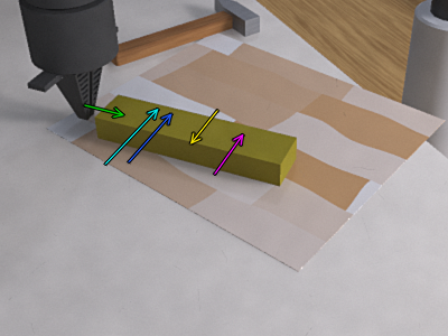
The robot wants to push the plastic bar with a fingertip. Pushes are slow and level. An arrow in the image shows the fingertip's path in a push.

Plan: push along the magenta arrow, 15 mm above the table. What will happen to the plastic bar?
It slides, and turns counterclockwise by about 25° (seen from above).
